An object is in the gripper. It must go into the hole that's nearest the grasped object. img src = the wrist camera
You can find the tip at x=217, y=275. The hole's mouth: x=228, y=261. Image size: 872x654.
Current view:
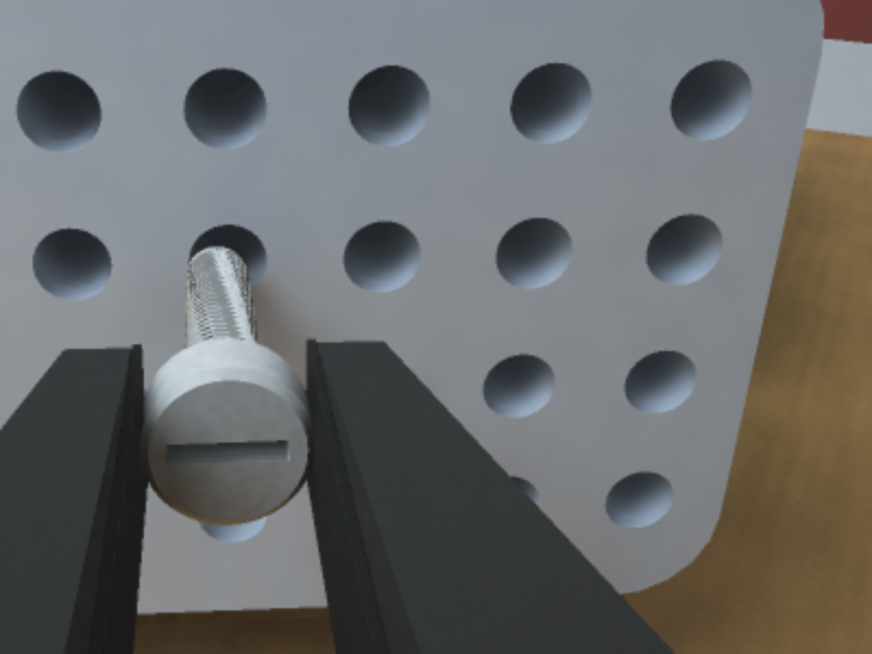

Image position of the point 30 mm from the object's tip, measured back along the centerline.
x=226, y=420
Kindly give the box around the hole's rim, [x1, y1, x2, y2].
[189, 224, 266, 296]
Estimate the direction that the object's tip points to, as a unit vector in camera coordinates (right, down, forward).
[-0.06, -0.33, 0.94]
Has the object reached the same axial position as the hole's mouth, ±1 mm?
yes
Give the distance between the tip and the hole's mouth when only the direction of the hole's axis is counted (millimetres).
0.4 mm
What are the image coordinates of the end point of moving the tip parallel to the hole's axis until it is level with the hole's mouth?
x=217, y=273
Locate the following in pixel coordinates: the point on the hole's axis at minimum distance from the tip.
x=228, y=262
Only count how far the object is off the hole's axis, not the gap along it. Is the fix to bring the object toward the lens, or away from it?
Toward the lens, 1.2 mm.
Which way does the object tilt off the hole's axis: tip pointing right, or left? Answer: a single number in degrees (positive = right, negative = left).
-0.6
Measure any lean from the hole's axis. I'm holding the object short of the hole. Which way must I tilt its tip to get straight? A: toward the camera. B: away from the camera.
A
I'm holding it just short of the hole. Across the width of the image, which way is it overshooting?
To the left.
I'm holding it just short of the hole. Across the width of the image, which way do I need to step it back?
To the right.
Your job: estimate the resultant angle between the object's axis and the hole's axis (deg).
4.9°
